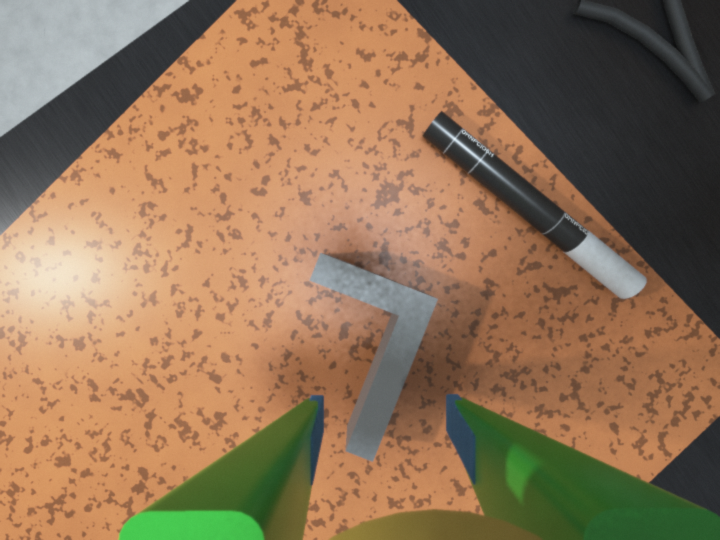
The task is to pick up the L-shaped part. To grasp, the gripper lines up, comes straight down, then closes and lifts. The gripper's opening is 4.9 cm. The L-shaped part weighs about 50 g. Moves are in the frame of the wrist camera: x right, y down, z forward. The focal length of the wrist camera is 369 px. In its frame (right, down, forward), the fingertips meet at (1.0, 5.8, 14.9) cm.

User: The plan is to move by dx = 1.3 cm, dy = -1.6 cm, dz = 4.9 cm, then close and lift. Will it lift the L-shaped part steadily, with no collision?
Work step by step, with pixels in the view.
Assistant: Open fingertips: (356, 347) and (448, 347)
Their height above the table: 1.2 cm
Way in: clear.
The fingers overlap it by 1.7 cm from their tips.
Width at the pads: 2.0 cm
Once gripped, the pads press on it head-on.
Weight: about 50 g
Center of mass: (378, 337), 1.1 cm horizontally from the middle of where it's gripped
The pads can hold that.
Answer: Yes.

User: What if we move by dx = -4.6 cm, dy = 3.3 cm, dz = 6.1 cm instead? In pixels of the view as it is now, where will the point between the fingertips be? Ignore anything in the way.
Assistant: (296, 429)

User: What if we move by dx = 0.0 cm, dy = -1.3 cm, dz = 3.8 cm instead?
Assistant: (379, 358)

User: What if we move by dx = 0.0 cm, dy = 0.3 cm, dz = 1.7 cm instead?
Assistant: (382, 404)

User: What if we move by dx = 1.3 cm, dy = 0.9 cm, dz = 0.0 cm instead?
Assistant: (417, 435)

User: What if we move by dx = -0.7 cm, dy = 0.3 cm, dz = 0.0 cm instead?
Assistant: (366, 419)

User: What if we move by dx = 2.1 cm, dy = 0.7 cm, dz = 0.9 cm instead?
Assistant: (431, 422)

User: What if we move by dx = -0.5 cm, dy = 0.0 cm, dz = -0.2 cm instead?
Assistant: (373, 414)

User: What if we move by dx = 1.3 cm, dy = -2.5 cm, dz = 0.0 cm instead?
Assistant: (417, 351)
